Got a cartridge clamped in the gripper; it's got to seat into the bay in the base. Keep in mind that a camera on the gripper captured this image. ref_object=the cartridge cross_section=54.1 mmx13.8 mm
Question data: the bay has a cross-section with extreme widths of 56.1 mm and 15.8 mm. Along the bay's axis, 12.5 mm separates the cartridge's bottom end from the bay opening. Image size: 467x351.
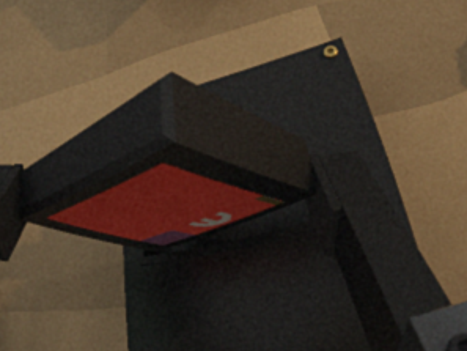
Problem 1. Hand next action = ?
Swing the cartridge's rear end 23 degrees right and 3 degrees toward the top of the picture, pivoting on its leading end. Shift the cartridge 3.5 mm left and 1.4 mm toward the top of the picture. Then slide it straight in.

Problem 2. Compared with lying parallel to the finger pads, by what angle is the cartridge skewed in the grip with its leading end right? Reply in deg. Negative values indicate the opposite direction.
42

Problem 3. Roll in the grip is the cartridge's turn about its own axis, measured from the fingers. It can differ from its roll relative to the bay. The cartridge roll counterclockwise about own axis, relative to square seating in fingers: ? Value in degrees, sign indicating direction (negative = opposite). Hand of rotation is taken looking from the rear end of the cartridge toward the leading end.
4

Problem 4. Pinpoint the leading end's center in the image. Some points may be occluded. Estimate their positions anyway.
[227, 205]

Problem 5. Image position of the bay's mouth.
[229, 214]

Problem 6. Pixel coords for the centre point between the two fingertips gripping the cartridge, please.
[163, 187]

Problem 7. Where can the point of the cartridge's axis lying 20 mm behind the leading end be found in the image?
[170, 189]

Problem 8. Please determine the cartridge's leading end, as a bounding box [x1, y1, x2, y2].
[161, 149, 314, 246]

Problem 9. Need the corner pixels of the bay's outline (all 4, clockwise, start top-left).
[141, 209], [317, 164], [330, 214], [144, 256]

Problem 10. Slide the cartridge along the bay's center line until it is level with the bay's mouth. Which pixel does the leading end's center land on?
[241, 217]

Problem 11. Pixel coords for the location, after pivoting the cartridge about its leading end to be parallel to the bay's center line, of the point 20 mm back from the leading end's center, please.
[198, 179]

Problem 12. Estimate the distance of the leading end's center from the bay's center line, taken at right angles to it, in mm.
3.7
